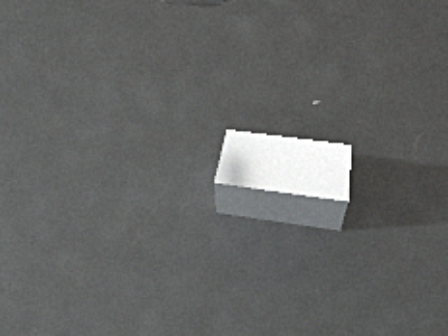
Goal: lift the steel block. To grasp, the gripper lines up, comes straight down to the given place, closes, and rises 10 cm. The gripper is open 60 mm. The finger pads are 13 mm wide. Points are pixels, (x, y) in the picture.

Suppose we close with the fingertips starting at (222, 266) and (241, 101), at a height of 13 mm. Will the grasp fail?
No.
